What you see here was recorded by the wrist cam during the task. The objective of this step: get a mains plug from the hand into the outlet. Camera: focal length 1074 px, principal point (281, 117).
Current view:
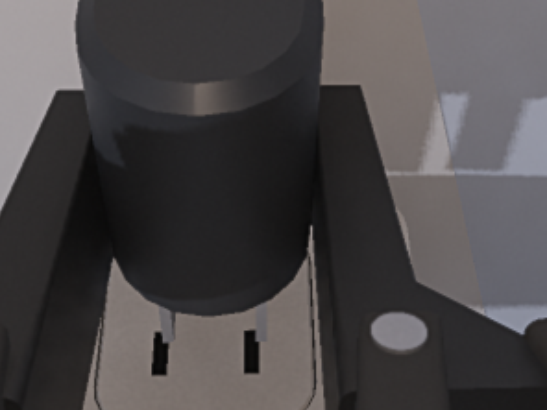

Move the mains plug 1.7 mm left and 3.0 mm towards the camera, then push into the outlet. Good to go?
Not yet. Tilt the mains plug's rear end 3° away from the camera, pivoting on its tip. Then make that move, and push it straight in.
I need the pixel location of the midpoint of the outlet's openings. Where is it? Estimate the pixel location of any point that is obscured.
(207, 320)
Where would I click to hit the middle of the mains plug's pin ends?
(216, 291)
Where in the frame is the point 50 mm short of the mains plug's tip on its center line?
(203, 43)
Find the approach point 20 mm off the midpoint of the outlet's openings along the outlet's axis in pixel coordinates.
(198, 235)
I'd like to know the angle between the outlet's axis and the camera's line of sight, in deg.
33°
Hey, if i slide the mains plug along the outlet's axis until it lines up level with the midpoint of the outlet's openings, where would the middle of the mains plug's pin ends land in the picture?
(217, 301)
